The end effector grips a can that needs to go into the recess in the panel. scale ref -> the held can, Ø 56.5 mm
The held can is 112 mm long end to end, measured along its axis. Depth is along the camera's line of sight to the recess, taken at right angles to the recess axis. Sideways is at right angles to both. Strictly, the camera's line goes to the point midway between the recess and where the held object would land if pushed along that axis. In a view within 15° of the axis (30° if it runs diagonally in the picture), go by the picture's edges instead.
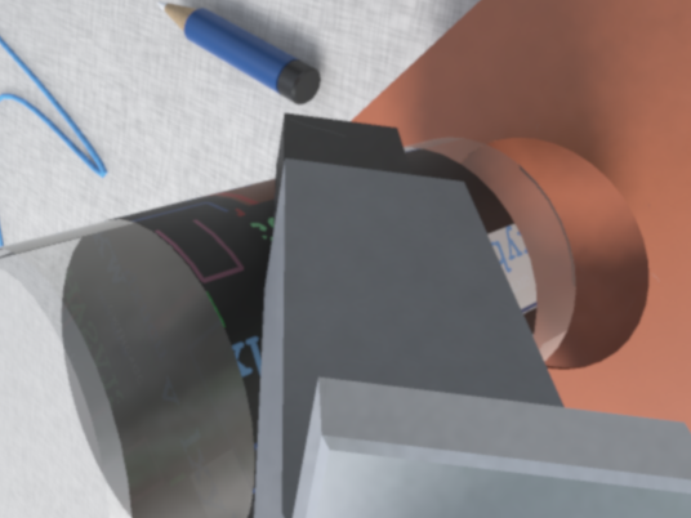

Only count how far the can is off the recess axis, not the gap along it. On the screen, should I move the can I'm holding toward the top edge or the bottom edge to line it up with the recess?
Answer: bottom
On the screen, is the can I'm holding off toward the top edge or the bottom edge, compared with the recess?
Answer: top
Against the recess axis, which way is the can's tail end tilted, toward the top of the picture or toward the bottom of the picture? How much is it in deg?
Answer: 2 deg up
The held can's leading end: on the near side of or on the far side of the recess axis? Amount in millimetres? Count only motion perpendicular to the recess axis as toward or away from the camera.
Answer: 2.5 mm to the far side
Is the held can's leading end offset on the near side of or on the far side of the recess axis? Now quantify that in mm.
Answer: 2.5 mm to the far side
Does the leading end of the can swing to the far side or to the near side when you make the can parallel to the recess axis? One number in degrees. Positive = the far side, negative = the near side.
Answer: 2
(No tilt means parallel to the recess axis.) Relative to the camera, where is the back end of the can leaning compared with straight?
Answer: Away from the camera
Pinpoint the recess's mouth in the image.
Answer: [531, 253]
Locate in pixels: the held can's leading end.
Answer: [469, 255]
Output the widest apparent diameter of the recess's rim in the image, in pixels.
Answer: 246
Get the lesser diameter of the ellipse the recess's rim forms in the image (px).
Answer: 197
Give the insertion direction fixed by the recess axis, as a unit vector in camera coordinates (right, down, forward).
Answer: [0.71, -0.13, 0.69]
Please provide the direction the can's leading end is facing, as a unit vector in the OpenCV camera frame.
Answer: [0.74, -0.13, 0.66]
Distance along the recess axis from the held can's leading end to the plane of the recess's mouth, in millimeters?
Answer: 18.9 mm
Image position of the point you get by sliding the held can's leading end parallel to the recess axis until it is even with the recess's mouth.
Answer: [511, 235]
